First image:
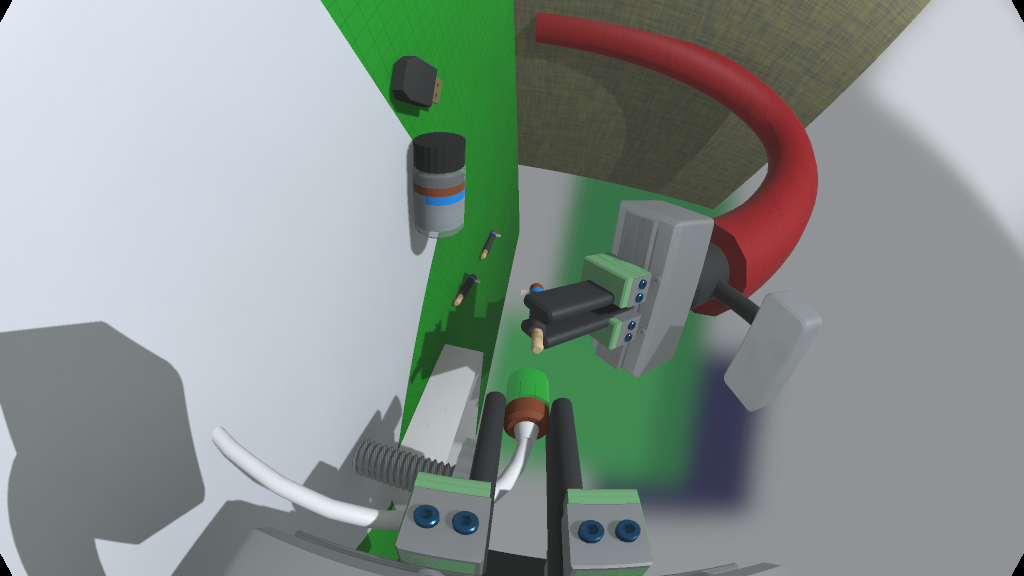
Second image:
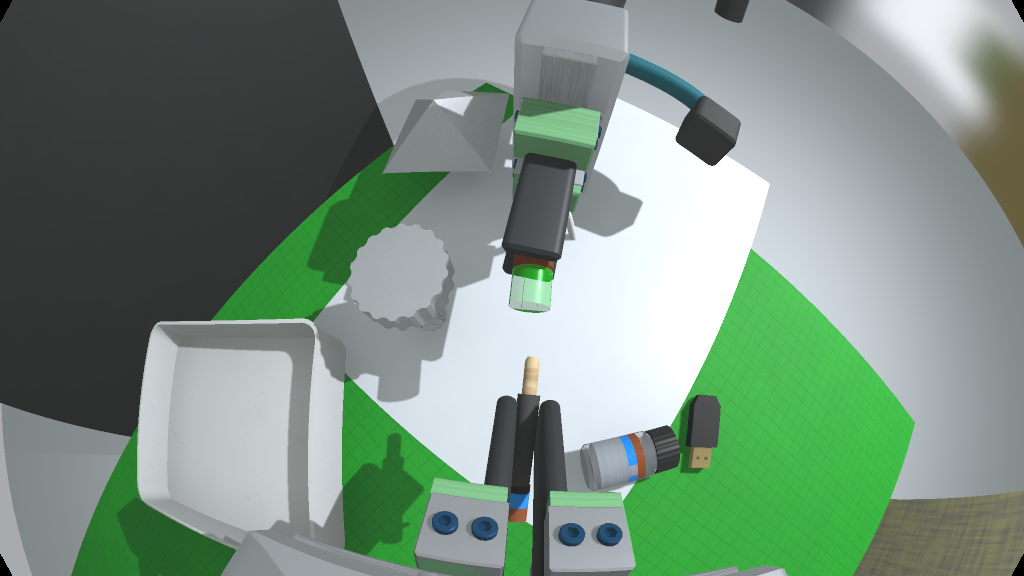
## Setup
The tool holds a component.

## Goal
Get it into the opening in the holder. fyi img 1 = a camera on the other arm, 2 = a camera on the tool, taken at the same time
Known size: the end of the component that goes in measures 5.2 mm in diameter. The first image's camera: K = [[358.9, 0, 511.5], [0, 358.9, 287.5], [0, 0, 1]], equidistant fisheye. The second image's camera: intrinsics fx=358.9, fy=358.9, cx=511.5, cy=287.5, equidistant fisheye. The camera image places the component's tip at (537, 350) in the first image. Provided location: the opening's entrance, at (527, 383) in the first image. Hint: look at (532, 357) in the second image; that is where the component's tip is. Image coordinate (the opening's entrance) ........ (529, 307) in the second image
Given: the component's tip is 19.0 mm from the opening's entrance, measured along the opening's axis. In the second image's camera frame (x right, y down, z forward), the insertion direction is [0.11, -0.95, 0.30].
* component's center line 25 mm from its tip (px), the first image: (536, 320)
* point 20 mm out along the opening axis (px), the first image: (528, 353)
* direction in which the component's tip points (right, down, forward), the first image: [-0.05, 0.43, -0.90]
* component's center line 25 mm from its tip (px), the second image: (525, 427)
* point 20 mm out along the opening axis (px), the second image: (524, 360)
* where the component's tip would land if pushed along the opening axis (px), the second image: (537, 305)
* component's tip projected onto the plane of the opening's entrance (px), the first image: (537, 378)
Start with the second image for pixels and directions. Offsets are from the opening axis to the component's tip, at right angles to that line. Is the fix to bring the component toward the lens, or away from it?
Away from the lens, 3.2 mm.
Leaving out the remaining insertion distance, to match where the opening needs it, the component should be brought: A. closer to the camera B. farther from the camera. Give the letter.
B
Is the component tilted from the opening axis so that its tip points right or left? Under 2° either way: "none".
none
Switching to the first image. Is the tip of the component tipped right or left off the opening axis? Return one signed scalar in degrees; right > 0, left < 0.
0
